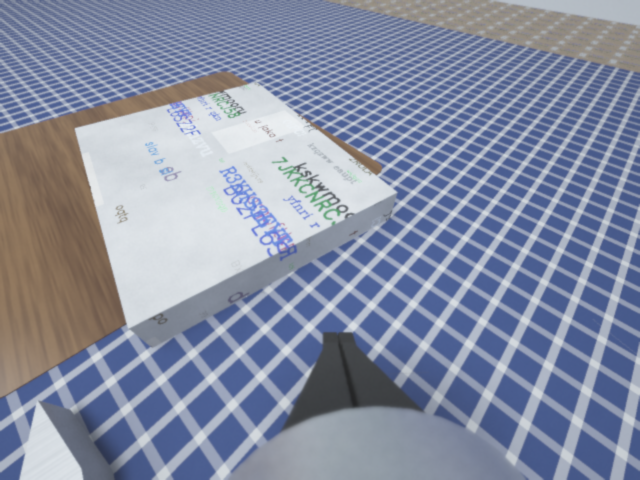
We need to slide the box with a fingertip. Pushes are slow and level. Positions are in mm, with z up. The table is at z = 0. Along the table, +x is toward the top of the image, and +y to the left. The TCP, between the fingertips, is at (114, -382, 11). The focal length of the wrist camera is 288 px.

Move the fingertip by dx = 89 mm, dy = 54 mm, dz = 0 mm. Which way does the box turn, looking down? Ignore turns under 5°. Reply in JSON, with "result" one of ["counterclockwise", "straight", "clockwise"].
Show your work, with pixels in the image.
The push goes from (337, 349) to (254, 219).
In the image, it goes mostly up.
The center of mass is at (222, 170).
The push's line passes through the center of mass.
Pushing up, through the center of mass, slides it with almost no turn.
Answer: {"result": "straight"}
